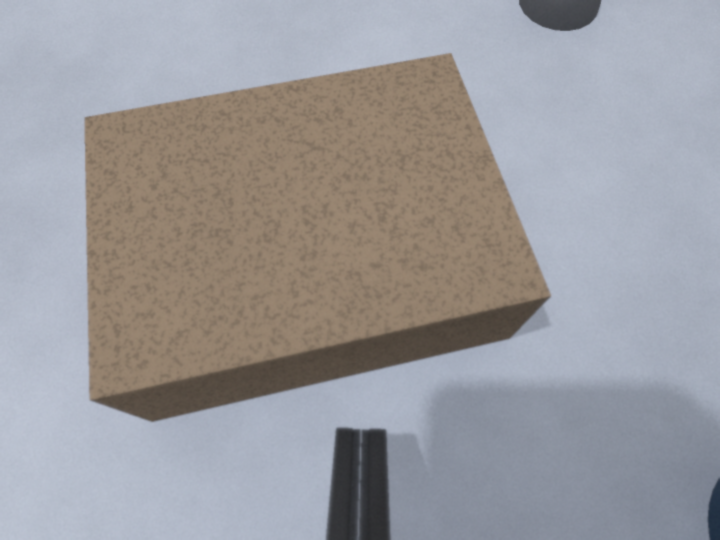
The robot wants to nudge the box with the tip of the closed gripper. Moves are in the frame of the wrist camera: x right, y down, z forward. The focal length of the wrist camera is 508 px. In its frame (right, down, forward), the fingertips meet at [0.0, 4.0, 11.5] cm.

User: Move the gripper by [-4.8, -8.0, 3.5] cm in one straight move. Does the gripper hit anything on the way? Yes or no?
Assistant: Yes

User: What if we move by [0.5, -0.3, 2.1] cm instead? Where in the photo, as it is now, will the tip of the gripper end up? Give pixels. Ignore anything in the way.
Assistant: [378, 407]

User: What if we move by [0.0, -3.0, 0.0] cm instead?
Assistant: [360, 311]

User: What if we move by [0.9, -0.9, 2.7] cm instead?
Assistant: [392, 378]
